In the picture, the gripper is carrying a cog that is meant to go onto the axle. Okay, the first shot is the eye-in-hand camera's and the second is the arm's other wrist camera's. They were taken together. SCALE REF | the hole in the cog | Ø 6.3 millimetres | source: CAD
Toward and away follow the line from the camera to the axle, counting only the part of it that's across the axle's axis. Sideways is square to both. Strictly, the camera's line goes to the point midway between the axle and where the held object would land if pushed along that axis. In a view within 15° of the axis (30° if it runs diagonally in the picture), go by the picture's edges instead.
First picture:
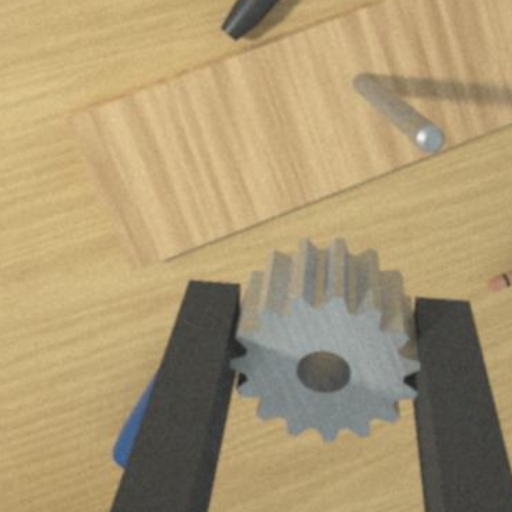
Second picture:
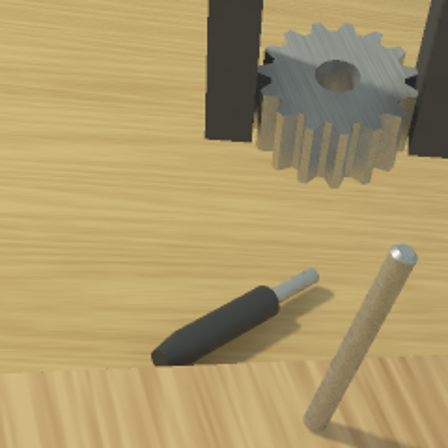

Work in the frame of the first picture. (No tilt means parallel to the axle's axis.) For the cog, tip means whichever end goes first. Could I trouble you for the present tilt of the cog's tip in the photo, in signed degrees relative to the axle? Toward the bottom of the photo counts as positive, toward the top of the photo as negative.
-11°

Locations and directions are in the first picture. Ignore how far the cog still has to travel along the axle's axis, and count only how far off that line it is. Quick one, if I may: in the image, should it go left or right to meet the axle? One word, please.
right

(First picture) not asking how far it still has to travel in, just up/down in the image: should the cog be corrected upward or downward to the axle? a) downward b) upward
b

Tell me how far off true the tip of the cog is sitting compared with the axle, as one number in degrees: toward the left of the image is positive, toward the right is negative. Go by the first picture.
-13°

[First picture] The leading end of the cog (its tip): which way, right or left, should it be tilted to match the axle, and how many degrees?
Left, 13°

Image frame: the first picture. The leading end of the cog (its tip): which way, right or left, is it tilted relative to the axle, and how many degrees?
Right, 13°
